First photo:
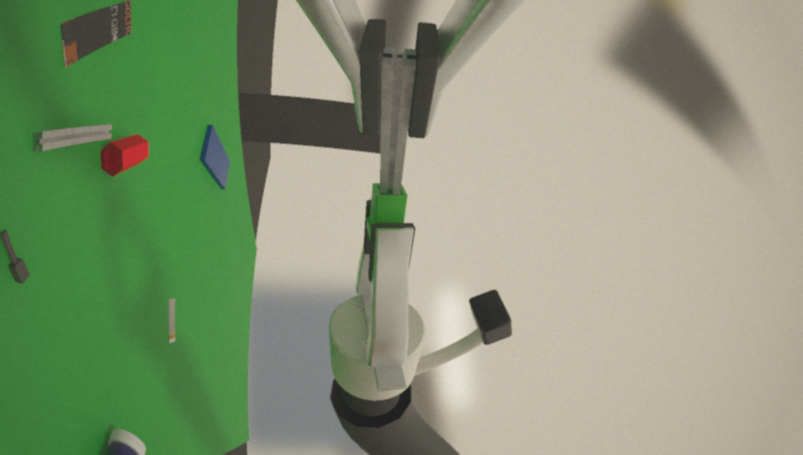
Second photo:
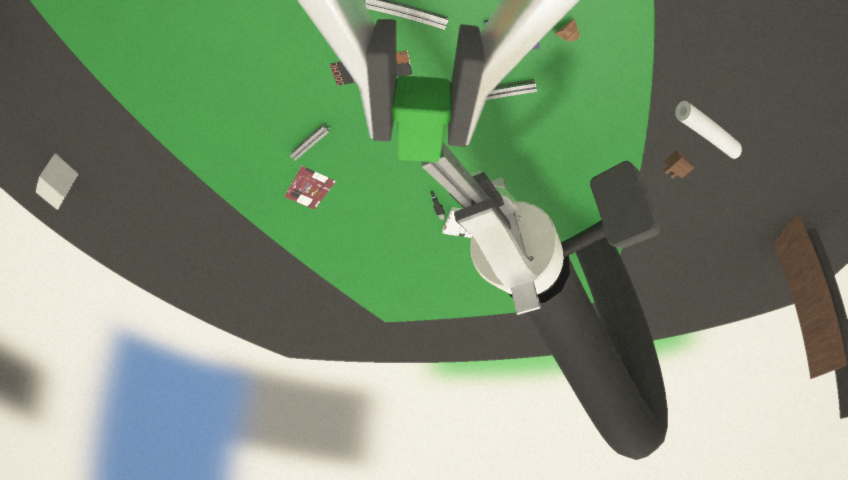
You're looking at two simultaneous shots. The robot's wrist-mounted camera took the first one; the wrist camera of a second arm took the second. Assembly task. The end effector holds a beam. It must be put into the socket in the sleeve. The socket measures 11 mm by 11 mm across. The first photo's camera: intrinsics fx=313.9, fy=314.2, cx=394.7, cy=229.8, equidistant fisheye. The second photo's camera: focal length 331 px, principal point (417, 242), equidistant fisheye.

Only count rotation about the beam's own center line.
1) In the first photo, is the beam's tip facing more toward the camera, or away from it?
Away
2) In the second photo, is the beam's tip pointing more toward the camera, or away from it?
Toward
